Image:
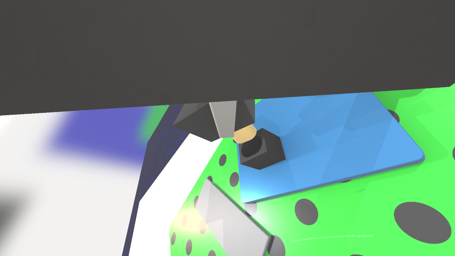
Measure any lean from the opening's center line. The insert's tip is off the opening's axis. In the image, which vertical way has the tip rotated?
Down

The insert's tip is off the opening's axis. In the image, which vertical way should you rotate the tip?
Up

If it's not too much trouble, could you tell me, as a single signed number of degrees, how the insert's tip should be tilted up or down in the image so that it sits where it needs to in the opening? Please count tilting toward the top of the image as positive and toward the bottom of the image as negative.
+18°

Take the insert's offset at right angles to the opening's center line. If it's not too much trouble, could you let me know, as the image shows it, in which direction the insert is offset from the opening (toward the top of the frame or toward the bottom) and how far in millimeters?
Toward the top of the frame, 5.6 mm

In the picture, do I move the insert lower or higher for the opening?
Move it lower in the picture.

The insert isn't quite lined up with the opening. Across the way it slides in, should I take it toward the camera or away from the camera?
toward

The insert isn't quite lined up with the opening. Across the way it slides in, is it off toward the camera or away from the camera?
away

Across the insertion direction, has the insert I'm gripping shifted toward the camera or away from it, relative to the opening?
It has shifted away from the camera.
